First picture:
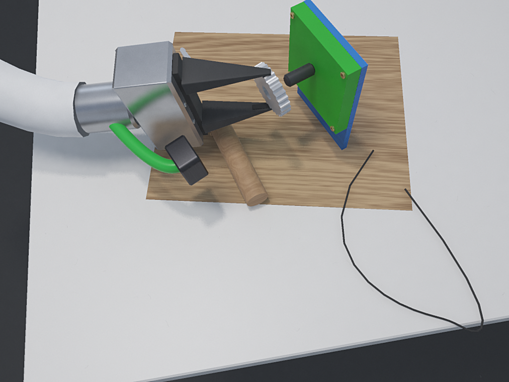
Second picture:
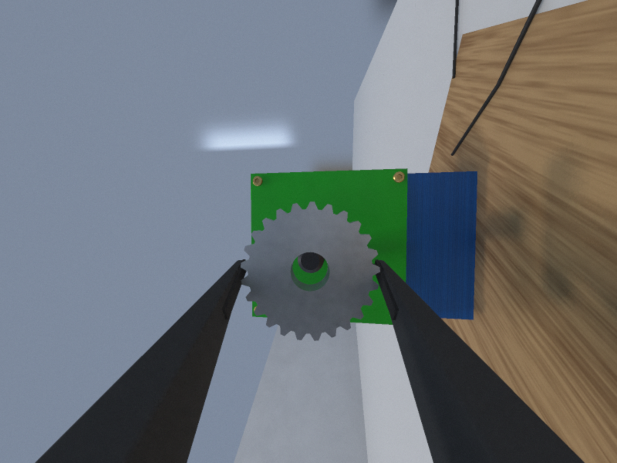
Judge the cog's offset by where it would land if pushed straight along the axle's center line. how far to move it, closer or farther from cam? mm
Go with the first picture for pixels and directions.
closer, 1.8 mm

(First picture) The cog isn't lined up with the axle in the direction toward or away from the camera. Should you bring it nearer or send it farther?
Nearer

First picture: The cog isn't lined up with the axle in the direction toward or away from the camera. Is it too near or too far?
Too far

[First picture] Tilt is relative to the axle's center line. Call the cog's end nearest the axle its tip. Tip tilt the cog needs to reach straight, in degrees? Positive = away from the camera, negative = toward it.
+5.3°

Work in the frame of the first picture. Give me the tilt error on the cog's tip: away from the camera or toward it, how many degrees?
Toward the camera, 5.3°

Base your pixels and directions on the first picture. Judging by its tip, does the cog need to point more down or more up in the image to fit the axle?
down

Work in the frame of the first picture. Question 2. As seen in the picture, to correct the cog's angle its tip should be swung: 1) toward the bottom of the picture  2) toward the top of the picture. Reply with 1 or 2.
1

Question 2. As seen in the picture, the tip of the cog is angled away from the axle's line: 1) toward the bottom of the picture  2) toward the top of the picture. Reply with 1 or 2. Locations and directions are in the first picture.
2
